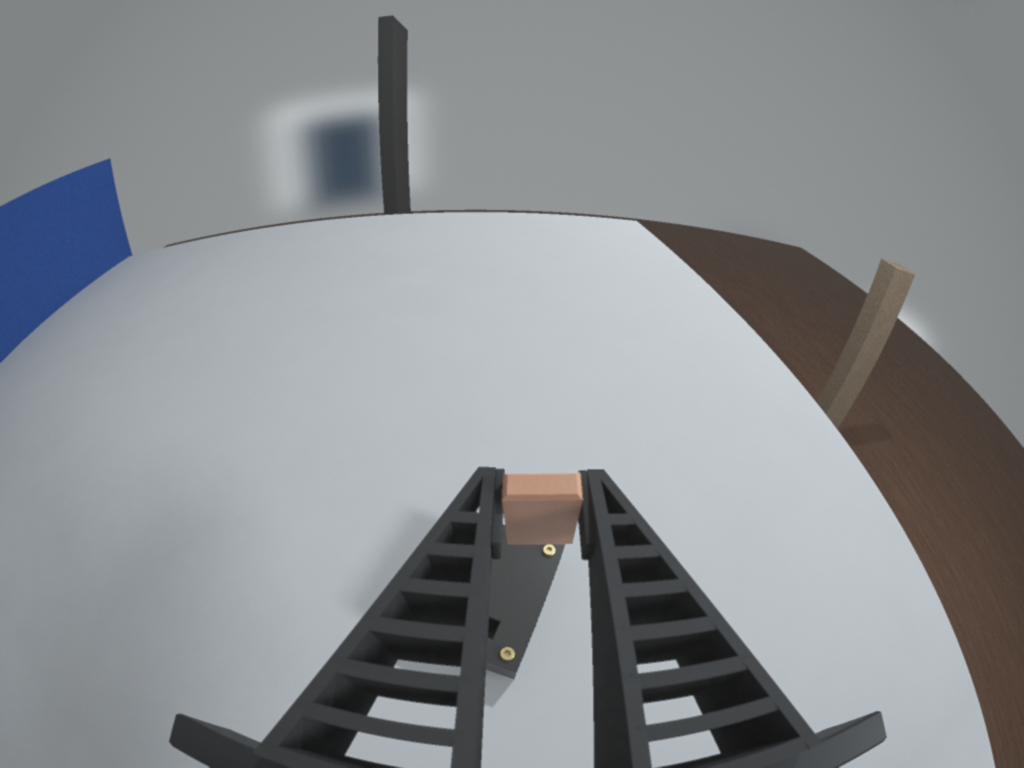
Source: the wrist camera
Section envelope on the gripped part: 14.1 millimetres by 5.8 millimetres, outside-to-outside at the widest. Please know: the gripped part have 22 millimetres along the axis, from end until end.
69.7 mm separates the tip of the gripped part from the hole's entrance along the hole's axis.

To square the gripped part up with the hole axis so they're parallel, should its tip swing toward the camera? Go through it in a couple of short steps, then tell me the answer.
If it were straight, the gripped part would be seen about 31° from end-on
It's seen about 24° from end-on
Its top leans 31 - 24 = 7° toward the camera, so its tip points away from the camera
Answer: Yes
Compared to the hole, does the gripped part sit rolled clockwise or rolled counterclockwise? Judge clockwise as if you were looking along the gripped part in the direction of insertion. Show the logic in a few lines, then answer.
Across its tip, its midline runs from [511, 534] to [567, 533]
Matched to the hole, that would run from [513, 526] to [566, 542]
So it's rolled about 19° counterclockwise
Answer: Counterclockwise
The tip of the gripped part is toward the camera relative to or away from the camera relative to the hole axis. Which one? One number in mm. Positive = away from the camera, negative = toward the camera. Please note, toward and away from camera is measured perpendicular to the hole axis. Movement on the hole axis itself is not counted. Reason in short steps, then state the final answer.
Tip at [539, 534], hole at [475, 622]
Gap along the axis ≈ 69.7 mm
Pushed straight in, it lands at [521, 627]
Its miss has a component of 2.9 px toward the camera
Scale that way ≈ 2.47 px/mm
Offset = 2.9 / 2.47 = 1.2 mm
Answer: -1.2
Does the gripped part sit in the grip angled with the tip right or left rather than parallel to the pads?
Right
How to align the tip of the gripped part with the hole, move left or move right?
Left
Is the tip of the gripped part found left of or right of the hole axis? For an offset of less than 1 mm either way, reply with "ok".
Right
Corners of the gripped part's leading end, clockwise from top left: [512, 525], [567, 525], [568, 542], [511, 542]
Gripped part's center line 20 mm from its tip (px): [542, 488]
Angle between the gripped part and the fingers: 83 degrees
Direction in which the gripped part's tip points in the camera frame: [0.04, 0.72, 0.70]
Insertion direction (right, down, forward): [-0.04, 0.79, 0.62]
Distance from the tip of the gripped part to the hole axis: 16.6 mm
